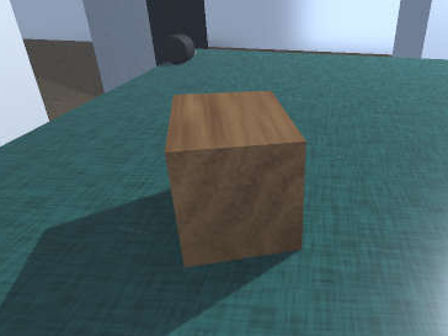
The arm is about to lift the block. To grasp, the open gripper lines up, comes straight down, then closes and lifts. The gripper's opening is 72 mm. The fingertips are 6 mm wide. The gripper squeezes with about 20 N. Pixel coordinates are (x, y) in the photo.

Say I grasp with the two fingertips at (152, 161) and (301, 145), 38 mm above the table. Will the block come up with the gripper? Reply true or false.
true
